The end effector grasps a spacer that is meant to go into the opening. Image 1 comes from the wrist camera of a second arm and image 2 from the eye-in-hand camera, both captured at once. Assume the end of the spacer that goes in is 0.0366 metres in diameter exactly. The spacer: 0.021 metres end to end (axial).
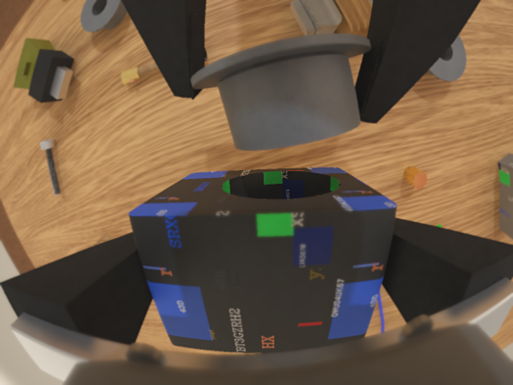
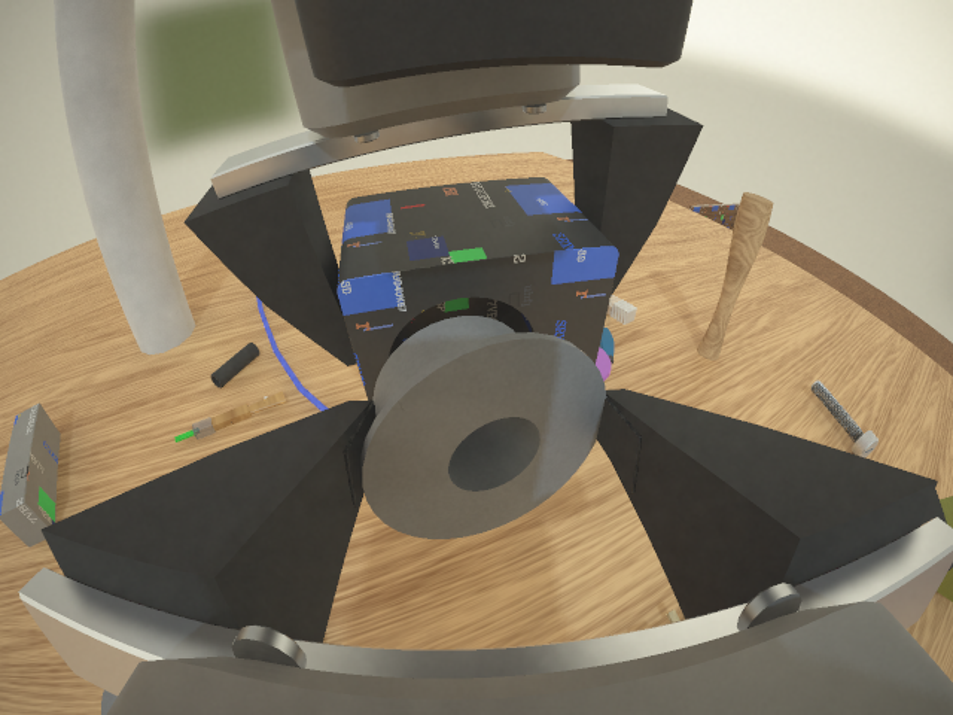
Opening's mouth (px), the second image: (463, 359)
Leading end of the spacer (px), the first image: (296, 130)

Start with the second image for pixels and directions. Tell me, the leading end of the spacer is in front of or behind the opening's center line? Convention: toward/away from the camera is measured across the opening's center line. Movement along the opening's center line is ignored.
In front

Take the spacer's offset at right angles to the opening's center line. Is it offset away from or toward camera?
Toward
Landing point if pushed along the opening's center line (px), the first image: (298, 186)
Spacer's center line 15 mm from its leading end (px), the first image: (284, 79)
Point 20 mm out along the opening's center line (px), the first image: (278, 120)

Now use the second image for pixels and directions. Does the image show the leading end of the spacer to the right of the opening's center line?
No

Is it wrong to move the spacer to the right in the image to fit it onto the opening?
No
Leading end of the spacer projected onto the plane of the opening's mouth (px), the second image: (443, 342)
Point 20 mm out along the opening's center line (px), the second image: (480, 419)
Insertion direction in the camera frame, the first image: [0.05, 0.96, 0.26]
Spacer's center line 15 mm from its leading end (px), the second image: (482, 435)
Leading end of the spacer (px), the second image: (455, 391)
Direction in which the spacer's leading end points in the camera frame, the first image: [0.25, 0.89, 0.38]

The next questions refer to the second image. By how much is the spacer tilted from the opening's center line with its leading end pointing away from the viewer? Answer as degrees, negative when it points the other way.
+7.1

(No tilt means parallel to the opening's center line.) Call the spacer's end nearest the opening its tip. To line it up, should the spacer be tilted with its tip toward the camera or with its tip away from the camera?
Tilt it 7.1° with its tip toward the camera.

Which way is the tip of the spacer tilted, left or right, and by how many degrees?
Left, 12.0 degrees

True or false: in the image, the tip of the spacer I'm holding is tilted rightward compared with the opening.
False
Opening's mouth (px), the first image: (281, 181)
